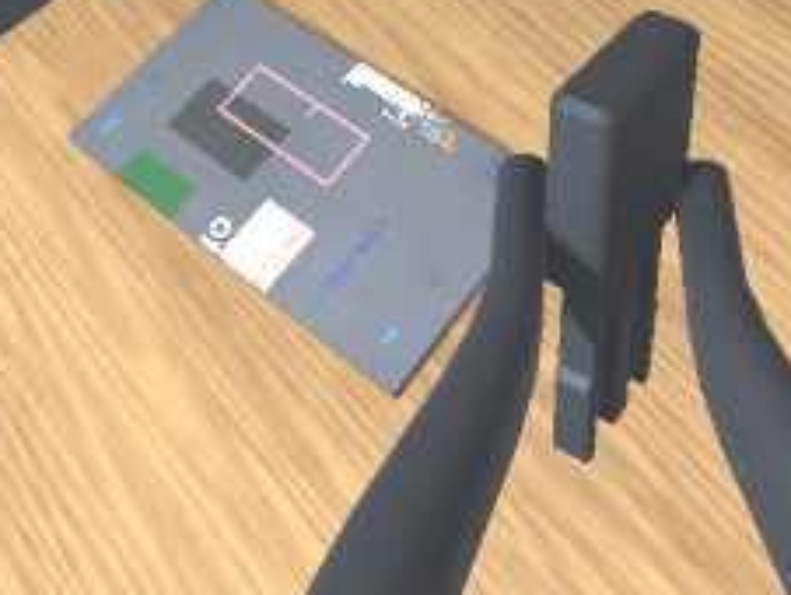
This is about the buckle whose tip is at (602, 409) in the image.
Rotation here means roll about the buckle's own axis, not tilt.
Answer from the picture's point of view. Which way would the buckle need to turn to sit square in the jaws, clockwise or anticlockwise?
Anticlockwise
